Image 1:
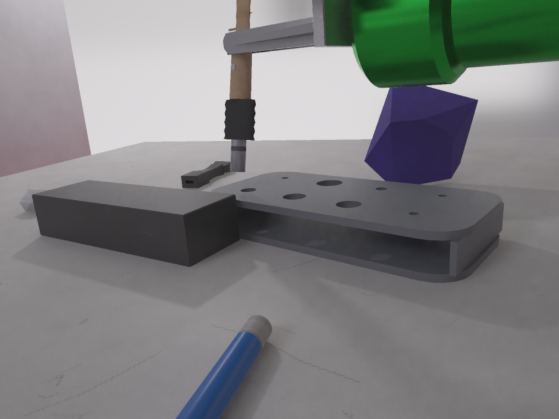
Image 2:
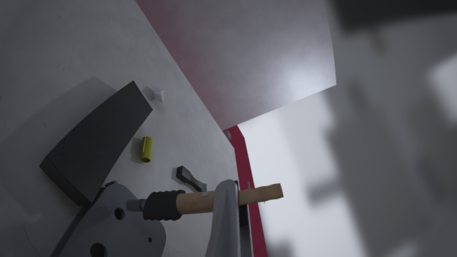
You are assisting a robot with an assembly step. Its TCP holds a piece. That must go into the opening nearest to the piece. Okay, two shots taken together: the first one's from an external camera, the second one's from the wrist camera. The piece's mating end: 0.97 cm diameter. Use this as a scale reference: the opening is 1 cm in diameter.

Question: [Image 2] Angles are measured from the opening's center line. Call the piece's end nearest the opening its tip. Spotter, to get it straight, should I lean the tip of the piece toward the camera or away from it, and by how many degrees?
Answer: Away from the camera, 8°

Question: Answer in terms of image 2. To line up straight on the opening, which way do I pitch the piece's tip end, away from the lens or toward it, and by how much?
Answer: Away from the lens, 8°

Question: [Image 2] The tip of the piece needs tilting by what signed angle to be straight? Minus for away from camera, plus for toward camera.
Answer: -8°

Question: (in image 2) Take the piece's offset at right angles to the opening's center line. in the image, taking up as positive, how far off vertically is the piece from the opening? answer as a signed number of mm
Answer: +5.5 mm

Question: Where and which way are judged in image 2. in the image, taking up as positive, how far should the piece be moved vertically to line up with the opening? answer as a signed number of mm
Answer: -5.5 mm

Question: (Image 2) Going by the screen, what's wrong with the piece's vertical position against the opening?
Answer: It's high

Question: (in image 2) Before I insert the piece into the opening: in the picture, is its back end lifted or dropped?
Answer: Dropped

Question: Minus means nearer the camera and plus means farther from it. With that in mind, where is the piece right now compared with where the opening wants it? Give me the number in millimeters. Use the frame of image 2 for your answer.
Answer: +3.4 mm

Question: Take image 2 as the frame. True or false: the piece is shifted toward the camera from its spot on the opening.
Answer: False
